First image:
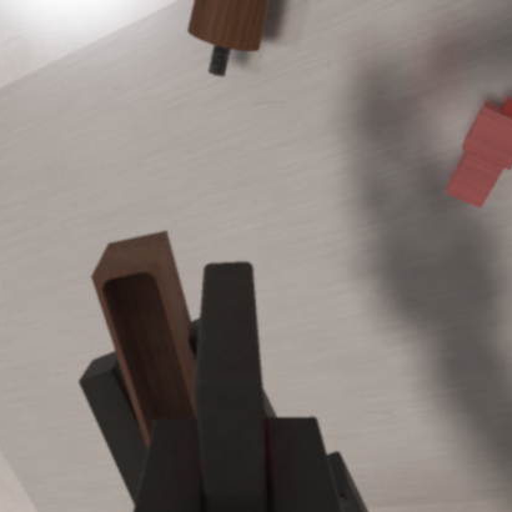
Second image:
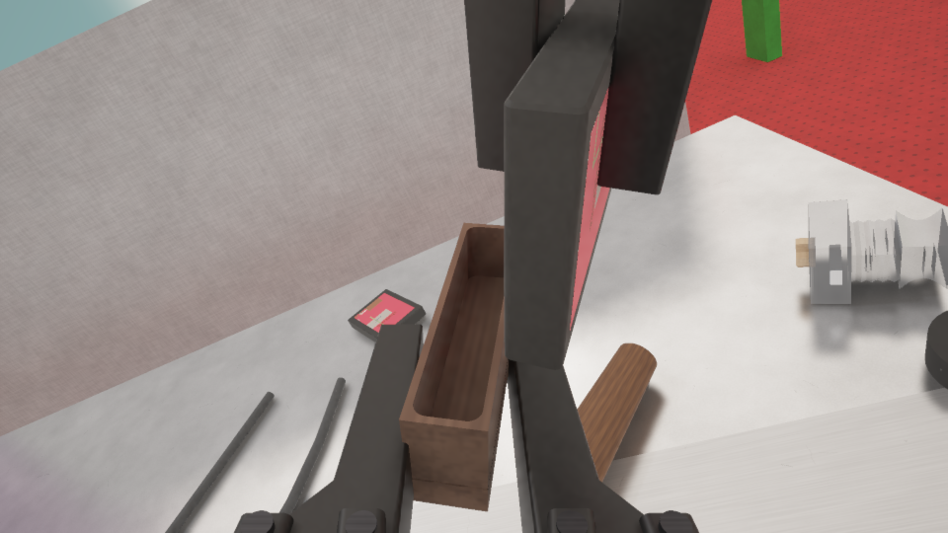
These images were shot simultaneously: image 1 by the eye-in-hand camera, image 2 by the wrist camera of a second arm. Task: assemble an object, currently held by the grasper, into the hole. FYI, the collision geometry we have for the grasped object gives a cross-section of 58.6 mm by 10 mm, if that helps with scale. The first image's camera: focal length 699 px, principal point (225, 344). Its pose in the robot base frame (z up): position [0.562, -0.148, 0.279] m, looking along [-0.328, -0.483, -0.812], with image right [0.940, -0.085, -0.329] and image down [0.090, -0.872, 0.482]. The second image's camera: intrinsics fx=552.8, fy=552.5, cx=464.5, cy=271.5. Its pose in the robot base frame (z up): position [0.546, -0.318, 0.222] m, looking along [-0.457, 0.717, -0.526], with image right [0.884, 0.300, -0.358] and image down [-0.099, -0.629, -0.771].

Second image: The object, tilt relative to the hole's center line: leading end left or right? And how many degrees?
Right, 1.0°
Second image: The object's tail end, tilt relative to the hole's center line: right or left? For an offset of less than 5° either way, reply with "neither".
neither
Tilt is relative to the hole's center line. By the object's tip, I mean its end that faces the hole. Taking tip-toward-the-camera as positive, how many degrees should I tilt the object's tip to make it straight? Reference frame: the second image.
3.3 degrees
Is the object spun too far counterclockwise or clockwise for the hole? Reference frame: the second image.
Clockwise
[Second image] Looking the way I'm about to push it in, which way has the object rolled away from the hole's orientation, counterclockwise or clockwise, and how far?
Clockwise, 9.6°.
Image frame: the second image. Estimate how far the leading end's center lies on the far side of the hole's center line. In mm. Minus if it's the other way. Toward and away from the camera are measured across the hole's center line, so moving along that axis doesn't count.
2.8
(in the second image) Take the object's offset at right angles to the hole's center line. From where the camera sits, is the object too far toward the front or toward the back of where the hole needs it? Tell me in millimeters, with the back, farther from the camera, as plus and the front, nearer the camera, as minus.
+2.8 mm
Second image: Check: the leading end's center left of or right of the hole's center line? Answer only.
Right
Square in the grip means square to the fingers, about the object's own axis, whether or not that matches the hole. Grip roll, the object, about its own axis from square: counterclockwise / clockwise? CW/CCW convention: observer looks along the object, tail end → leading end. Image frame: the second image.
Counterclockwise
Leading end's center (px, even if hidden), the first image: (234, 385)
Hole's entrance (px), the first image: (161, 393)
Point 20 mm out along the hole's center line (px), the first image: (153, 439)
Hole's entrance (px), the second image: (473, 303)
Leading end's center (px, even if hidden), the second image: (566, 259)
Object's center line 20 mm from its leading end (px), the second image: (574, 172)
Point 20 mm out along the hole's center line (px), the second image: (471, 224)
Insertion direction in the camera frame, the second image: [0.02, 0.80, 0.60]
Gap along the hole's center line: 10.6 mm
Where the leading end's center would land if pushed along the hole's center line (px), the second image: (562, 299)
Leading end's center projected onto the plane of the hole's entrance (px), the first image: (234, 363)
